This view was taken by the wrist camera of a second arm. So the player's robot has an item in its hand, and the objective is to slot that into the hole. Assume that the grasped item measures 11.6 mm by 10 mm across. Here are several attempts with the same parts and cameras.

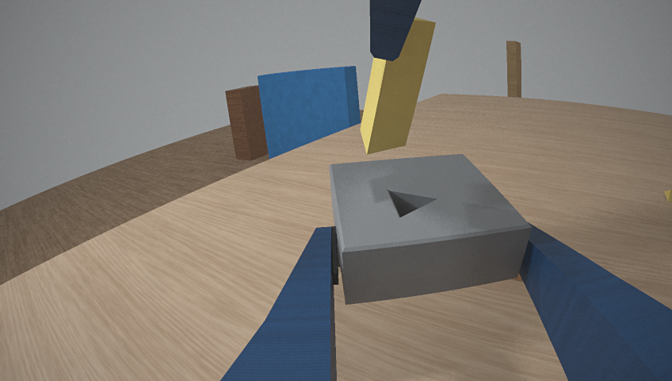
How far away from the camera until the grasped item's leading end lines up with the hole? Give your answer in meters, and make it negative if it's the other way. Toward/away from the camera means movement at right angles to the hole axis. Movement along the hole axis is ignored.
-0.0007
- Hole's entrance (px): [408, 200]
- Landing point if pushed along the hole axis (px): [378, 198]

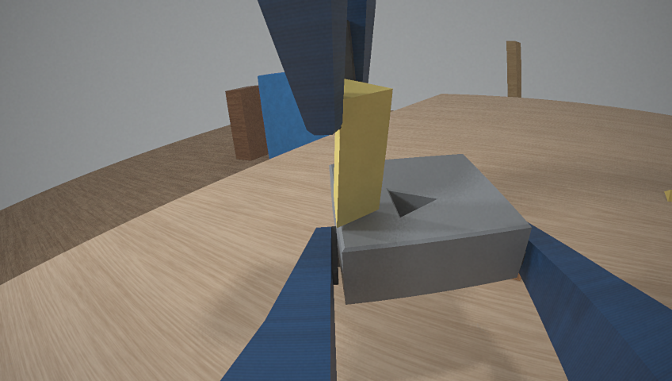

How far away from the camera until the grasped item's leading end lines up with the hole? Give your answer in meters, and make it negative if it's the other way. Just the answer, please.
0.0066
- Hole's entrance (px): [408, 200]
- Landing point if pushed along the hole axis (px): [350, 214]

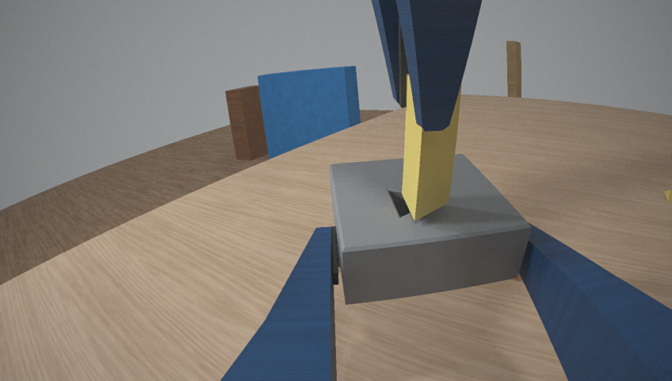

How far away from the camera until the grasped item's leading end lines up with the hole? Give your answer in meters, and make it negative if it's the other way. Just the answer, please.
0.0041
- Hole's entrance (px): [408, 200]
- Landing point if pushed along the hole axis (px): [421, 209]

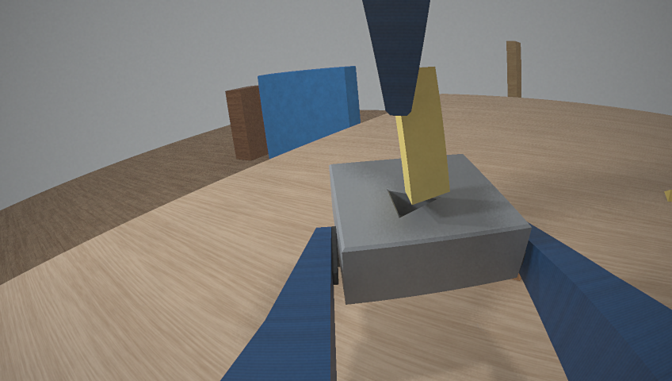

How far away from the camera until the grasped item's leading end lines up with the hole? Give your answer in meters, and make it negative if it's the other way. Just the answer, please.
0.0022
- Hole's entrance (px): [408, 200]
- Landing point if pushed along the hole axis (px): [421, 205]

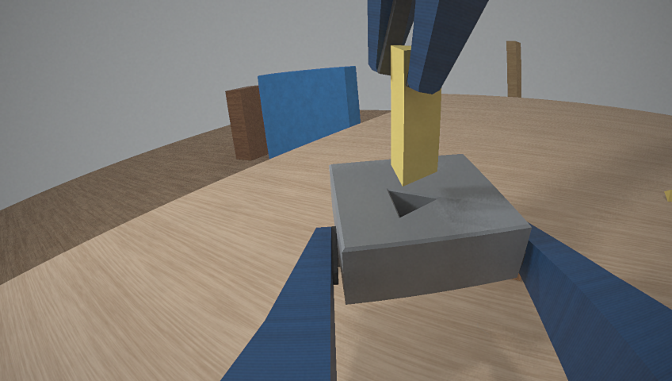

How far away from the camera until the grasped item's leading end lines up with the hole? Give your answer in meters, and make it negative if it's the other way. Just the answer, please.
0.0000
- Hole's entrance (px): [408, 200]
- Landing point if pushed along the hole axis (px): [409, 200]

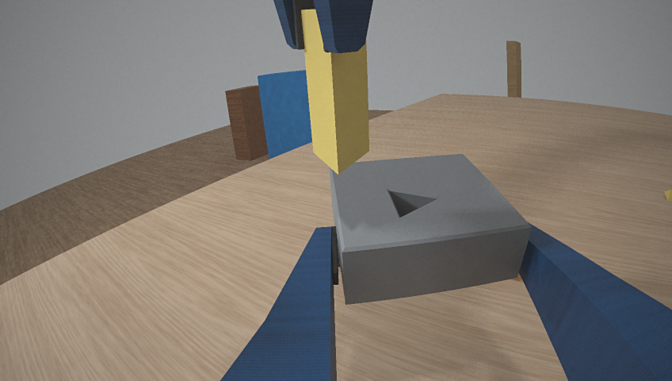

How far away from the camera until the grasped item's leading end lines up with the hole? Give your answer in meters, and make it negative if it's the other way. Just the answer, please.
0.0104
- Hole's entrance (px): [408, 200]
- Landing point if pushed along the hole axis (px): [344, 224]

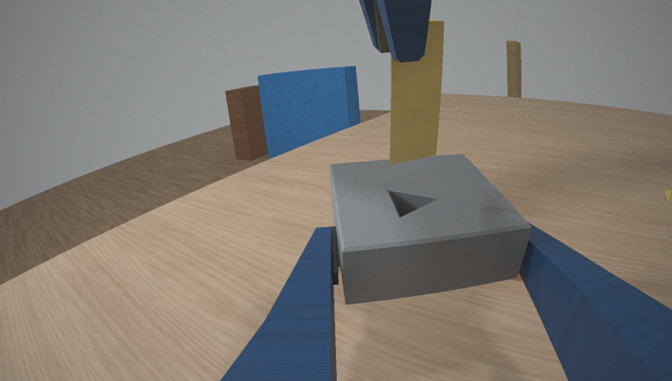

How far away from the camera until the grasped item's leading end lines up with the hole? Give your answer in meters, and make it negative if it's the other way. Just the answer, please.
0.0020
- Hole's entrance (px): [408, 200]
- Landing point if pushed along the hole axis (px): [404, 204]

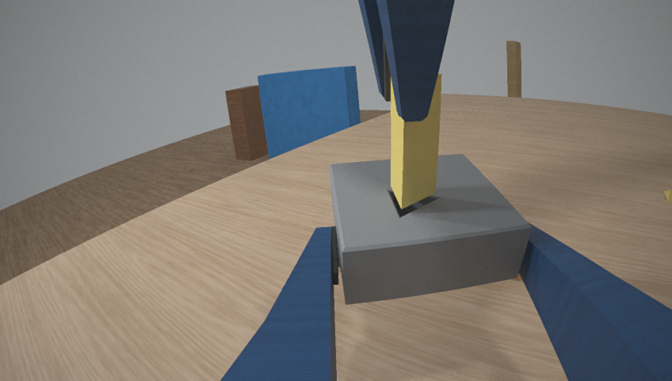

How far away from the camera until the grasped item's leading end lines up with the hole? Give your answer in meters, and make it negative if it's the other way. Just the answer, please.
0.0000
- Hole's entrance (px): [408, 200]
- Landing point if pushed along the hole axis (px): [408, 200]
